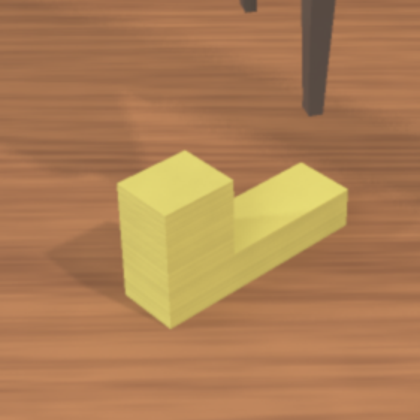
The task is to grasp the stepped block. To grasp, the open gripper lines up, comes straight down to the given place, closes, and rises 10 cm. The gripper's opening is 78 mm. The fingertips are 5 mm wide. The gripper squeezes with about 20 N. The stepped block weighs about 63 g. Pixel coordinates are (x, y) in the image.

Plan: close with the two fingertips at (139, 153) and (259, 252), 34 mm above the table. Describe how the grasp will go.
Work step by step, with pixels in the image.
Way in: clear.
The fingers overlap it by 17 mm from their tips.
Width at the pads: 26 mm
Once gripped, the pads press on it head-on.
Weight: about 63 g
Center of mass: (216, 232), 5 mm horizontally from the middle of where it's gripped
The pads can hold that.
Answer: It's held firmly, and lifts cleanly.
